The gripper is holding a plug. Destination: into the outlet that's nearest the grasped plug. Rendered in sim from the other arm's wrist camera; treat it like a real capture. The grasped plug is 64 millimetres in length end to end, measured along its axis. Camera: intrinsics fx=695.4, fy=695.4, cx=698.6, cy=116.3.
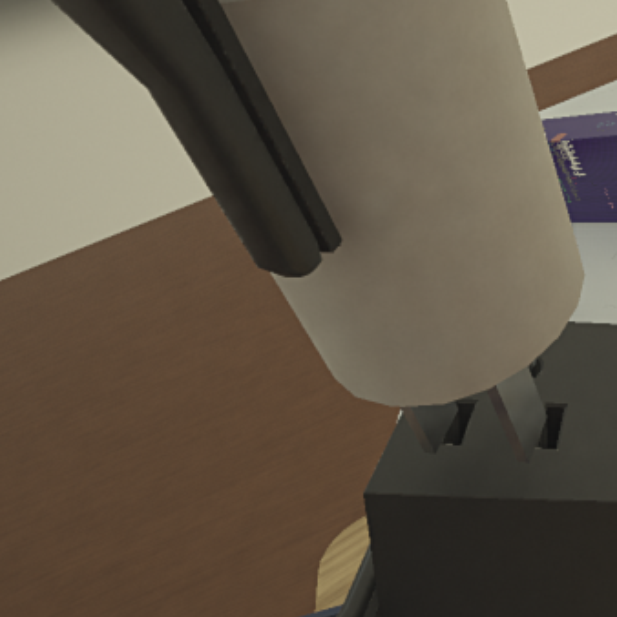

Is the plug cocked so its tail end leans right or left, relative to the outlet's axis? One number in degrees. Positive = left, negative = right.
14

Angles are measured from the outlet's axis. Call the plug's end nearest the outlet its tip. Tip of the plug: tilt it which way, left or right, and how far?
14° to the left

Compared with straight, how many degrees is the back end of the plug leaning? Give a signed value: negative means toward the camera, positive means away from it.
-6°

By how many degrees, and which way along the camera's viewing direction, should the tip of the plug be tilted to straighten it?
6° toward the camera

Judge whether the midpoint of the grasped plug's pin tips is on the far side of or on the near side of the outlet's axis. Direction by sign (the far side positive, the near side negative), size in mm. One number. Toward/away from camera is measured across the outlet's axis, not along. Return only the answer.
-6.4

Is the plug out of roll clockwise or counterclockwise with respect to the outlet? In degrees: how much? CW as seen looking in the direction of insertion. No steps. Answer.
Clockwise, 11°
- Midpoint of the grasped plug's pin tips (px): (503, 401)
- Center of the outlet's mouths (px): (513, 395)
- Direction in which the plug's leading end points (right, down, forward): [0.13, 0.85, 0.52]
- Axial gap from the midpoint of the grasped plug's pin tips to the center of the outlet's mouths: 5.4 mm
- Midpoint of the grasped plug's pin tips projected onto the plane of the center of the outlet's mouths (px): (504, 431)
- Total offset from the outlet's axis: 6.6 mm
